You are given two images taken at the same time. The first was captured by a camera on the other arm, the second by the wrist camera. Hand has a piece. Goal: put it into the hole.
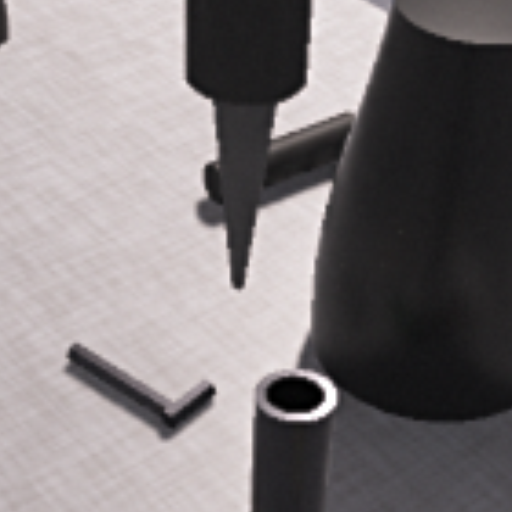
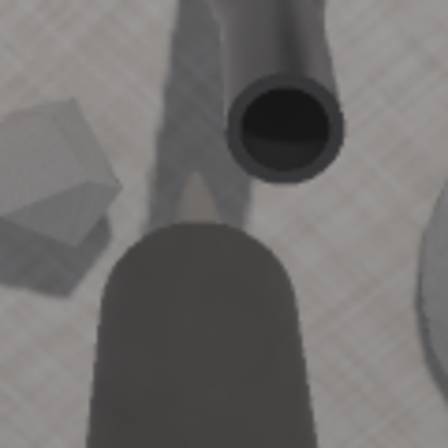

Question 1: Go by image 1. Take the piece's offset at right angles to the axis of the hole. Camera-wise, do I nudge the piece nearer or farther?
nearer

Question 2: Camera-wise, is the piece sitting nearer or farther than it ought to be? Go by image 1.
farther

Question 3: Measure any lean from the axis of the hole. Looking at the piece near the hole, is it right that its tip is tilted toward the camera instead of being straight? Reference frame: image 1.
Yes

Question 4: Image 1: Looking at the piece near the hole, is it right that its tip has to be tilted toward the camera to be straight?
No

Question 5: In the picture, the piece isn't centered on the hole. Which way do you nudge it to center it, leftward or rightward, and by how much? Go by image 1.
Rightward, 10.6 mm

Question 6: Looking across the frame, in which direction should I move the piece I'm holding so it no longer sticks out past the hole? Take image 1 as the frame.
To the right.
